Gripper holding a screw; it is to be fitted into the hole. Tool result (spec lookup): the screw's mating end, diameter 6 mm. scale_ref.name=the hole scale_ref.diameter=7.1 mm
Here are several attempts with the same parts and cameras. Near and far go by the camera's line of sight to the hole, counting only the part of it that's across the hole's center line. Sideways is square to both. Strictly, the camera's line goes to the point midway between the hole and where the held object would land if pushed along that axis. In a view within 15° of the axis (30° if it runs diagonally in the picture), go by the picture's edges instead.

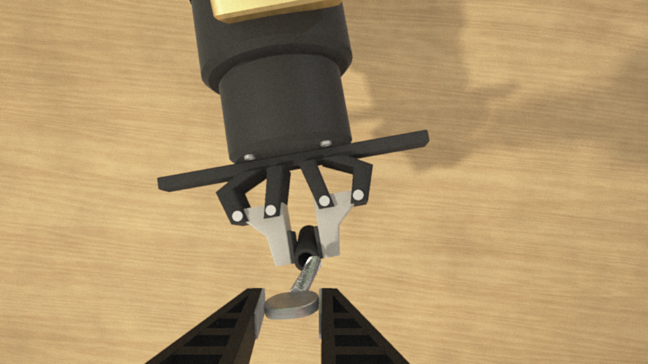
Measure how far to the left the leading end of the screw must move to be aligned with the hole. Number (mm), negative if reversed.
3.7
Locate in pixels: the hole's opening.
(306, 260)
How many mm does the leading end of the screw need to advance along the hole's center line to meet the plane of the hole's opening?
6.0 mm

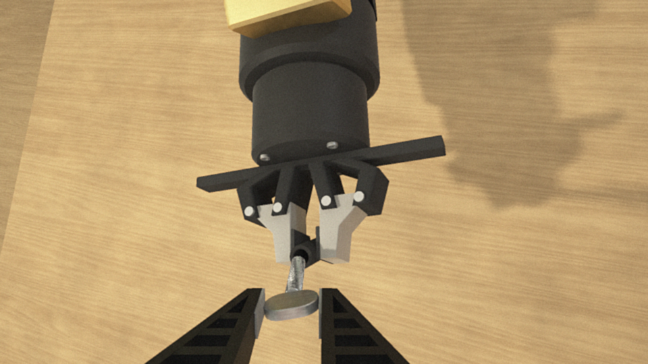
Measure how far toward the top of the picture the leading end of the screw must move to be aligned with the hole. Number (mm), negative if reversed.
1.5
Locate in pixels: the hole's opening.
(300, 257)
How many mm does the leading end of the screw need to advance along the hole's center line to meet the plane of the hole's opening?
6.3 mm

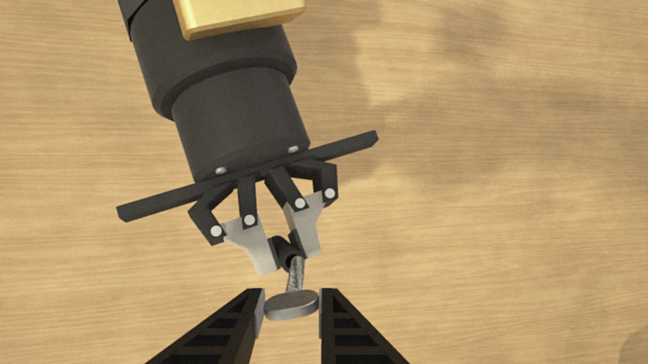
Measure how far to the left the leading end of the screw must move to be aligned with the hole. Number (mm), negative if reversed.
-0.4
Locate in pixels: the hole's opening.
(293, 262)
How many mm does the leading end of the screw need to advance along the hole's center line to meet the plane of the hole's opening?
10.0 mm

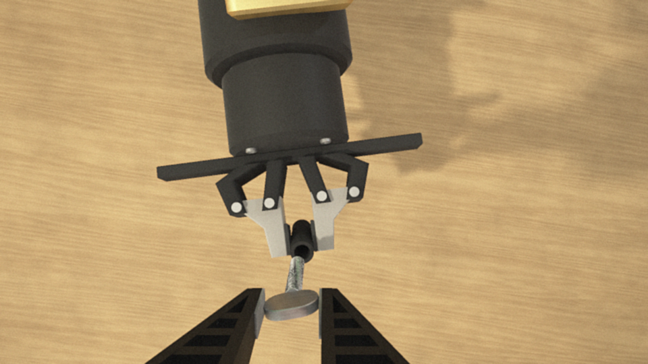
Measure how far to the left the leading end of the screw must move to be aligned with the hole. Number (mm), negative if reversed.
-2.0
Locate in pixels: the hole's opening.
(302, 252)
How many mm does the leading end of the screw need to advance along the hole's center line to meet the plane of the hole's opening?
12.7 mm

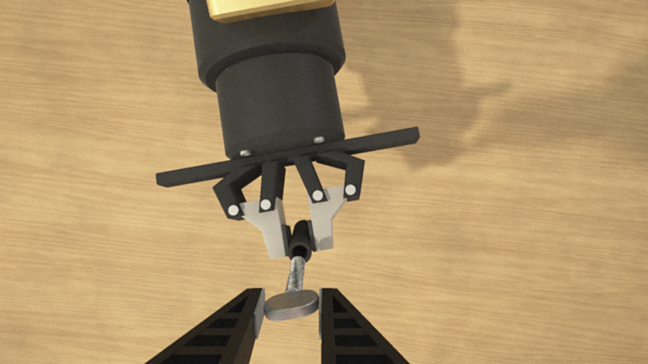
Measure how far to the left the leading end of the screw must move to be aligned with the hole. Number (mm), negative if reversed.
0.0
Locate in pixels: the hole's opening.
(299, 253)
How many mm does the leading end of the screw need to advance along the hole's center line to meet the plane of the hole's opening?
11.5 mm

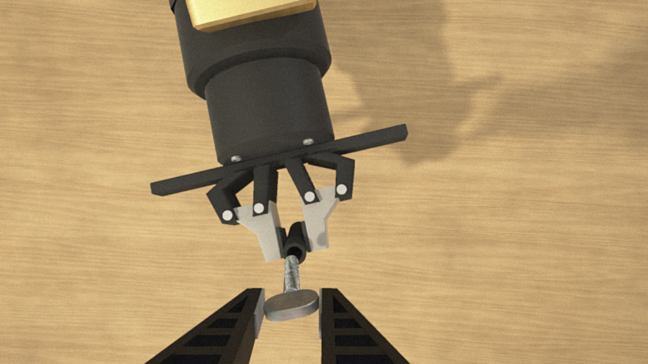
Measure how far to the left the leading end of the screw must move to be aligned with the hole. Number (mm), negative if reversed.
-0.7
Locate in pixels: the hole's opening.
(294, 254)
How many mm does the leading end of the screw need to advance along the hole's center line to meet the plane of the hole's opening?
14.1 mm
